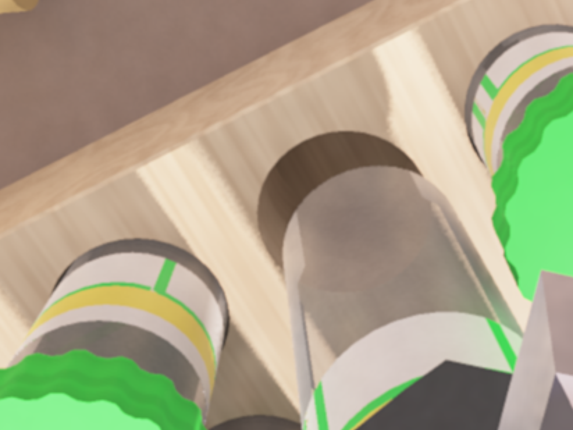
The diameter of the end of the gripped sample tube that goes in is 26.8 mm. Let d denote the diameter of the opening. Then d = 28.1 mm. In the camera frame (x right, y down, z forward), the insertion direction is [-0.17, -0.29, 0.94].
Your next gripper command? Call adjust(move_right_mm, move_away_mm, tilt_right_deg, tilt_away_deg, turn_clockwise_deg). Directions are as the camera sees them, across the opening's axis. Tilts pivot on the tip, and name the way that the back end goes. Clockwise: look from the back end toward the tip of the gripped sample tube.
adjust(-3.8, -1.0, -5, -3, 0)
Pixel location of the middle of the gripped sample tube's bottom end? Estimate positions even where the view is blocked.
[373, 247]
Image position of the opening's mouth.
[345, 213]
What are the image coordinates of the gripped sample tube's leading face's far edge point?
[379, 317]
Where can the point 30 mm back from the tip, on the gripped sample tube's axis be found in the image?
[407, 351]
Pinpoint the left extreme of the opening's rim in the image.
[257, 222]
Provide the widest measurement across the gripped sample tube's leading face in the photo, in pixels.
162 px
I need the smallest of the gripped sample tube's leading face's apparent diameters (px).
143 px
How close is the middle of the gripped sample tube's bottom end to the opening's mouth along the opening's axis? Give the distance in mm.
12.8 mm
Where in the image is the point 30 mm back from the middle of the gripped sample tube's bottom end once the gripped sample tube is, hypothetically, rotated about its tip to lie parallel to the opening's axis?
[385, 344]
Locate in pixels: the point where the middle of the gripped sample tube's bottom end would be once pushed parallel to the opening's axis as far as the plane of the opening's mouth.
[369, 217]
